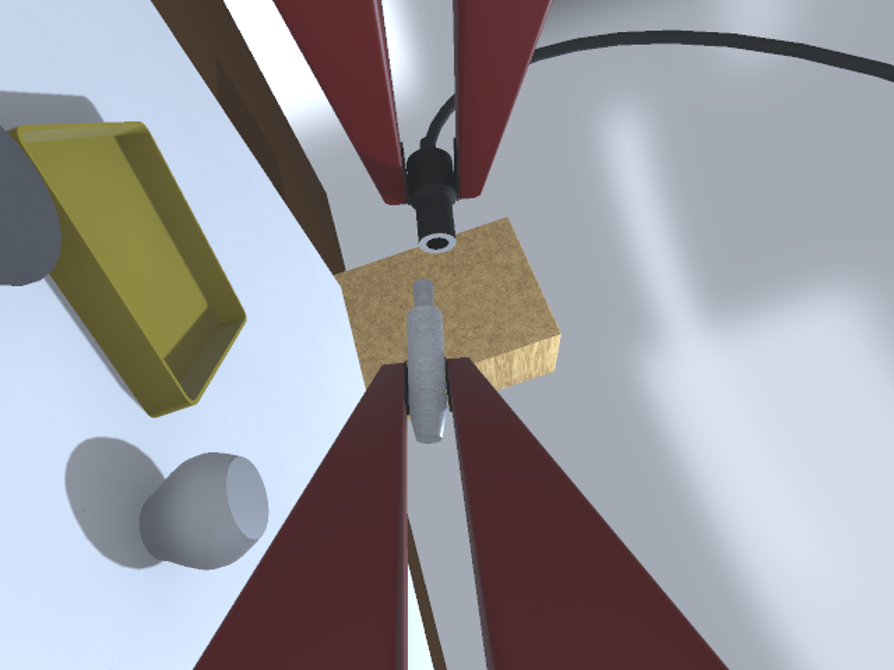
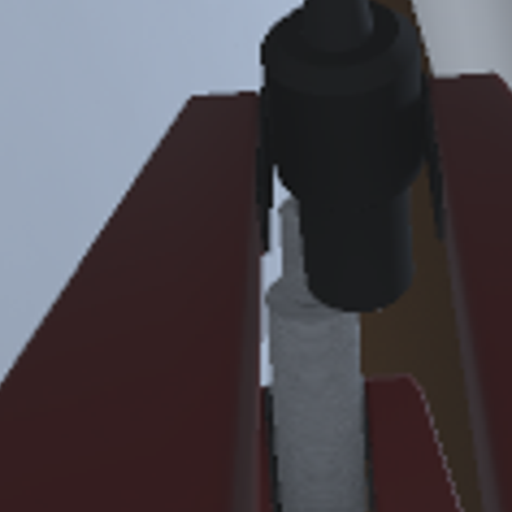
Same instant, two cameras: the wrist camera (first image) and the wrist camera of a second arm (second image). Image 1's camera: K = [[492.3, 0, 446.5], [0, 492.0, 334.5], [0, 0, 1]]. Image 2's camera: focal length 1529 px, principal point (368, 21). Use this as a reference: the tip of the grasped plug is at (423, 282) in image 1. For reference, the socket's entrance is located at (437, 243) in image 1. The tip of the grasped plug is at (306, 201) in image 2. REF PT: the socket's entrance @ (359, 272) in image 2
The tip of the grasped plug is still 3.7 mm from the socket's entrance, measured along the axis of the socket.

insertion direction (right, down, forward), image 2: [-0.06, -0.81, -0.58]
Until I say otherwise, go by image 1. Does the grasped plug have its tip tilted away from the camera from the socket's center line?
yes
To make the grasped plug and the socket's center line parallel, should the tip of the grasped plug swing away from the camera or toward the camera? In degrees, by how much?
toward, 11°
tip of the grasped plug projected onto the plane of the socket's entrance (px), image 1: (422, 271)
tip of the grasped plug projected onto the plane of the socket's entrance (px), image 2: (303, 172)
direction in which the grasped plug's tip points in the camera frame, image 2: [-0.03, -0.91, -0.42]
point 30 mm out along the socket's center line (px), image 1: (448, 354)
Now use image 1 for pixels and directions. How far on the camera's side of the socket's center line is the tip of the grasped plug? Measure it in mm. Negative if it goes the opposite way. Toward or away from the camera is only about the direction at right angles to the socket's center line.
-14.0
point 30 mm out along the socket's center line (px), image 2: (378, 485)
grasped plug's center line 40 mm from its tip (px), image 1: (428, 416)
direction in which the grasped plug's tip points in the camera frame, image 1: [-0.06, -0.85, 0.52]
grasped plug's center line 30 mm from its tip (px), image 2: (319, 443)
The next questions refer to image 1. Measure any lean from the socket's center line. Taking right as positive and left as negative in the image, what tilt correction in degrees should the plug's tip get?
-2°
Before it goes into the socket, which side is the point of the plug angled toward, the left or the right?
It's angled toward the right.
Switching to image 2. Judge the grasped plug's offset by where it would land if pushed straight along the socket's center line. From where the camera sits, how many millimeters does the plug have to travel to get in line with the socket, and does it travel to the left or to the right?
4.3 mm, to the right
